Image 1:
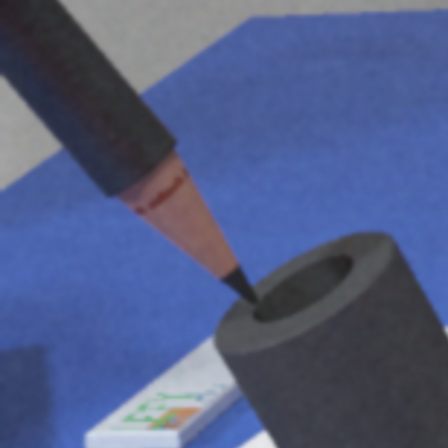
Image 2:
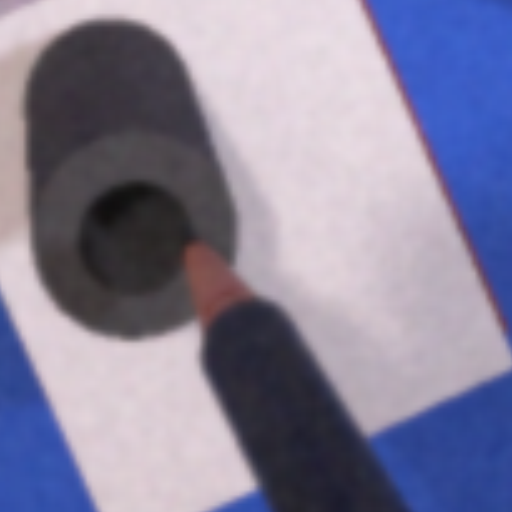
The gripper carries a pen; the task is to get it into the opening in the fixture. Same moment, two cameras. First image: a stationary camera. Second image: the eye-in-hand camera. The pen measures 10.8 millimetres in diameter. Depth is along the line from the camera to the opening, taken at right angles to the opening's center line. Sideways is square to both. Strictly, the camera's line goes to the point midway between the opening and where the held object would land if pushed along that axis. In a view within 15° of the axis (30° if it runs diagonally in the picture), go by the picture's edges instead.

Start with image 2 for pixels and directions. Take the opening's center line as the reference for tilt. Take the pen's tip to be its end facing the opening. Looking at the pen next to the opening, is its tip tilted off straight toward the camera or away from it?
Its tip is tilted off toward the camera.
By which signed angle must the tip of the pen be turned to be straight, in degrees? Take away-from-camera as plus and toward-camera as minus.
+4°
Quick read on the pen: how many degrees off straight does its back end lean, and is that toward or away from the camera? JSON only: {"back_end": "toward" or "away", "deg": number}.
{"back_end": "away", "deg": 4}
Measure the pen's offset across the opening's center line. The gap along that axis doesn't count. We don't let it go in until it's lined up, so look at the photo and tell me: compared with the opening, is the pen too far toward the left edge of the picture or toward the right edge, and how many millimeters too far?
Toward the right edge, 5.8 mm
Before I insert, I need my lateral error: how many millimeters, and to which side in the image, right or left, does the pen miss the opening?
5.8 mm, right
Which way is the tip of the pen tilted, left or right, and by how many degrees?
Left, 9 degrees
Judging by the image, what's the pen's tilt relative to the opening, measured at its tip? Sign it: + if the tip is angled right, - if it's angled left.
-9°
